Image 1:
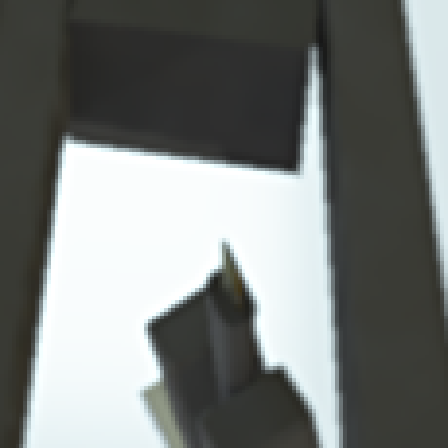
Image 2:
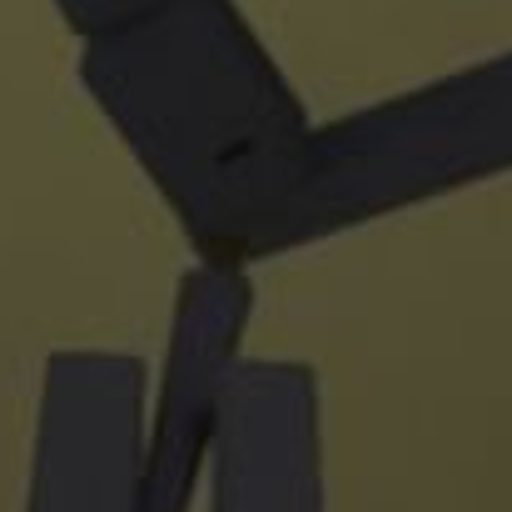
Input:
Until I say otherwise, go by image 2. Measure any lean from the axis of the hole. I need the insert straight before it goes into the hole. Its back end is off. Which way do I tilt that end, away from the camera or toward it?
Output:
Toward the camera.
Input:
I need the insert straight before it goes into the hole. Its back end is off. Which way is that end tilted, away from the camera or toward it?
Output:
Away from the camera.
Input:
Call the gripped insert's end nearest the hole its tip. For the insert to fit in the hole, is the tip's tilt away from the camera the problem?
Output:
No
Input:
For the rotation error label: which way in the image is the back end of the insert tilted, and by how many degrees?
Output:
Left, 7°
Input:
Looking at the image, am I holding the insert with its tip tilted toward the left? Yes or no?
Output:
No
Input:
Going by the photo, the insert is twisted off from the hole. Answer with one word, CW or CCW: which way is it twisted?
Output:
CW
